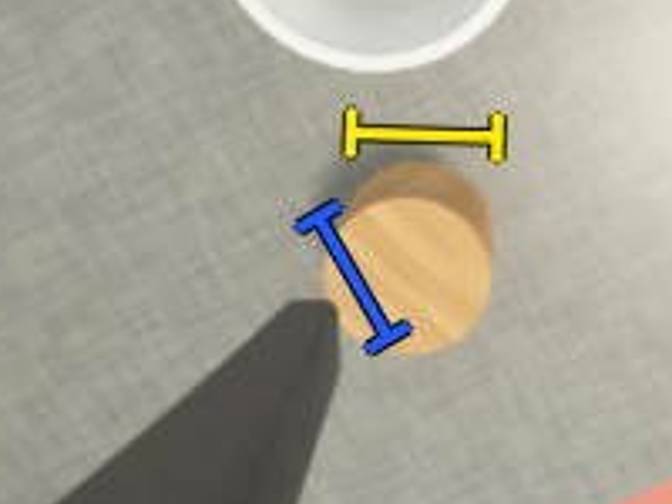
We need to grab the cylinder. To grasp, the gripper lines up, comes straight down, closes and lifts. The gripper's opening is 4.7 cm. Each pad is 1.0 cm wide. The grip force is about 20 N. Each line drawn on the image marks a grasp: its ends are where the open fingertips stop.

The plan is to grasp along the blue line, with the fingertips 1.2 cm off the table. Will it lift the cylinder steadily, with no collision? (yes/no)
no
